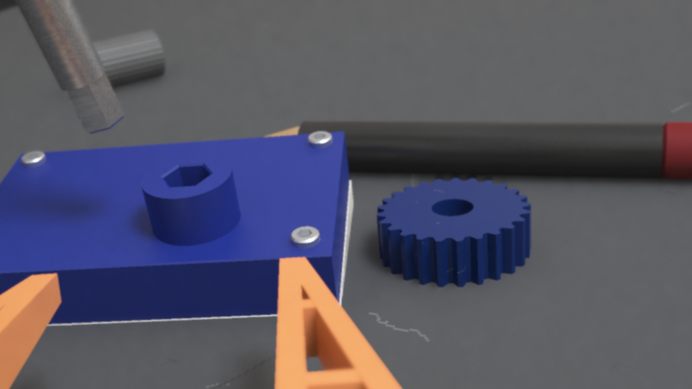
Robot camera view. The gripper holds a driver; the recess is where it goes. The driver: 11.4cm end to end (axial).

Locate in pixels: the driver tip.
(104, 122)

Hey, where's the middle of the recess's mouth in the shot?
(186, 174)

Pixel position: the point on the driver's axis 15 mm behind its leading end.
(71, 55)

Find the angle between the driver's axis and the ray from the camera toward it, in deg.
68

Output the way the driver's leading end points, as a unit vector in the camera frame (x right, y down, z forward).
[0.30, 0.78, 0.56]

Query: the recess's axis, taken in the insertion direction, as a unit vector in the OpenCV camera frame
[0.12, 0.83, 0.55]

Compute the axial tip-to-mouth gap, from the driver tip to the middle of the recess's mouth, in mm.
12.6

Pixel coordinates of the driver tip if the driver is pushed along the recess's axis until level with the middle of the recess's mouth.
(119, 177)

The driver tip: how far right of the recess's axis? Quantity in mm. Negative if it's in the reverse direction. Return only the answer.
-13.4

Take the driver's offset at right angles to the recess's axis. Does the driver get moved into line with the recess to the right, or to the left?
right

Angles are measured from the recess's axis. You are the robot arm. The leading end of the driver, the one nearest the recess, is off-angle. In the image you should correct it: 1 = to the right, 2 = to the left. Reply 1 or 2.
2

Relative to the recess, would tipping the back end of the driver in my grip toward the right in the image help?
Yes

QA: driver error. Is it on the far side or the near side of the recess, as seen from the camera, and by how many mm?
Far side, 5.4 mm

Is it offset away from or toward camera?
Away
